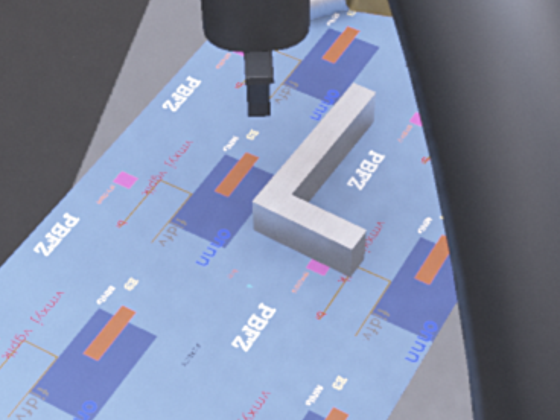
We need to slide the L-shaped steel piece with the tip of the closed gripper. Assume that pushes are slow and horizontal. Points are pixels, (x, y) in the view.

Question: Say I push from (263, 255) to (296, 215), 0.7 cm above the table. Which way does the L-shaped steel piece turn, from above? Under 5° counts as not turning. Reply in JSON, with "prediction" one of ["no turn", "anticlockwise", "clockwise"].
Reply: {"prediction": "no turn"}
